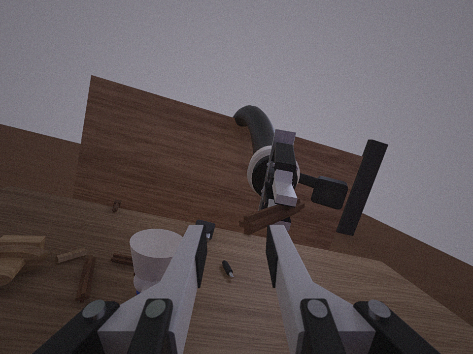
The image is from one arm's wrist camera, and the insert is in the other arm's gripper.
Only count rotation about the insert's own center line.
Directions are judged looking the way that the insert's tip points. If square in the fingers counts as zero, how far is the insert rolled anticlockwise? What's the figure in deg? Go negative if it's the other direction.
-16
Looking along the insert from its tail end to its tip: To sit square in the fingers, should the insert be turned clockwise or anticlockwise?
anticlockwise
